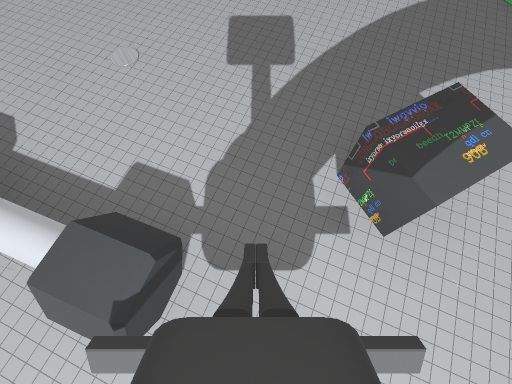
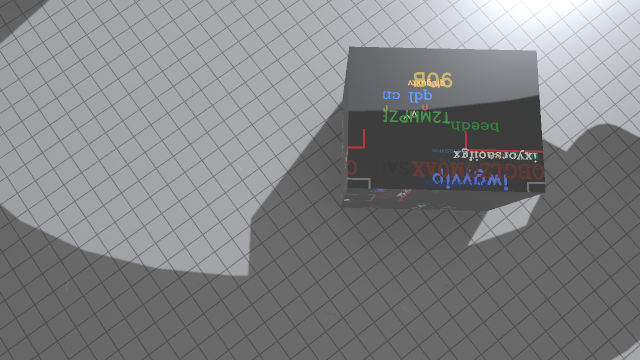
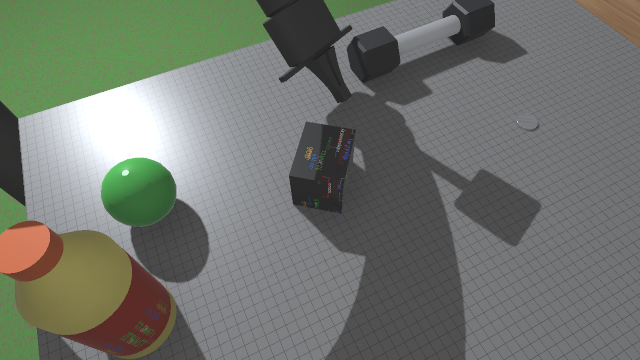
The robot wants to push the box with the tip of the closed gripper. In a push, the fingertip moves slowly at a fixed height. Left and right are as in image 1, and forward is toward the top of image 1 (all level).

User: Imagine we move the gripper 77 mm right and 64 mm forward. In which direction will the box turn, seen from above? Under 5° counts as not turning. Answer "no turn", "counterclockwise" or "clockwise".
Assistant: clockwise

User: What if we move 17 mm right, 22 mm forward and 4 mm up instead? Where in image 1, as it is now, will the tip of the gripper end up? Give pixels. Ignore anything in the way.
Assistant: (283, 216)

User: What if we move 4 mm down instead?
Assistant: (255, 257)
